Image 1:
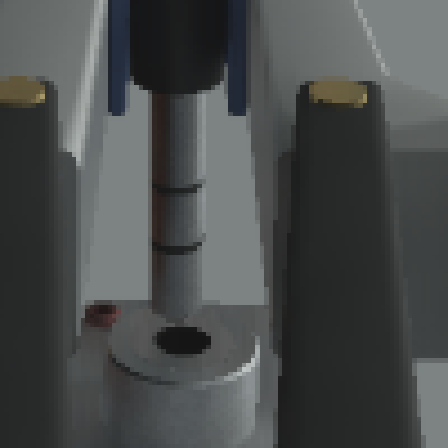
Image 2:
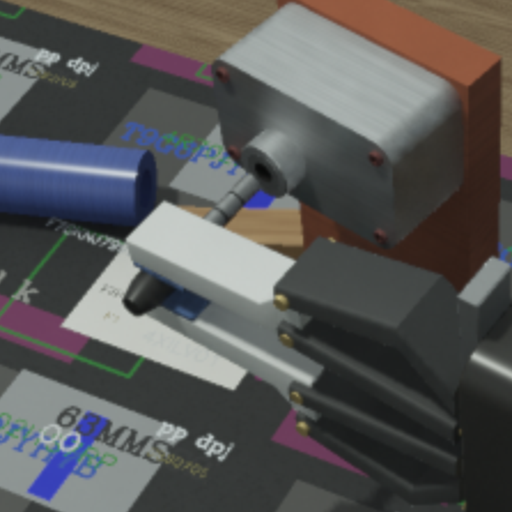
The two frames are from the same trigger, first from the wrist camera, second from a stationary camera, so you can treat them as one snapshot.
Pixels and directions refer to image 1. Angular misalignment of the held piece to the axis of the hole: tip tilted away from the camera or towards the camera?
away
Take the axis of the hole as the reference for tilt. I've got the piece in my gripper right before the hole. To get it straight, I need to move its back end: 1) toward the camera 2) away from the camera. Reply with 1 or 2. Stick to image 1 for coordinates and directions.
2
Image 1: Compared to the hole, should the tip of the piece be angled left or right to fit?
Left.
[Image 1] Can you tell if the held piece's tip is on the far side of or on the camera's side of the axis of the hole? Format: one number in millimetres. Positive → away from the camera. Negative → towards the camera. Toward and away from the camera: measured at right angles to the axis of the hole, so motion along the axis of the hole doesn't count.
0.6
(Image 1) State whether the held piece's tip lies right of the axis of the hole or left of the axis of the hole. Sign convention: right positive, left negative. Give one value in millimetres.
-1.0
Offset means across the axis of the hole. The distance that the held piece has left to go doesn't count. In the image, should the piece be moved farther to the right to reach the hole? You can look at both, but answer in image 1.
Yes
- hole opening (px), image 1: (182, 341)
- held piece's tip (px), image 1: (175, 309)
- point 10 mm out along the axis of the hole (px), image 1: (186, 260)
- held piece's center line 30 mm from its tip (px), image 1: (177, 74)
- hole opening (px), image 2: (263, 172)
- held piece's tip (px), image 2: (254, 180)
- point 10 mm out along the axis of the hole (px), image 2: (240, 191)
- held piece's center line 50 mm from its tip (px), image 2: (149, 289)
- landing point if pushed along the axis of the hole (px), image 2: (261, 173)
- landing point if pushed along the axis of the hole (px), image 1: (174, 337)
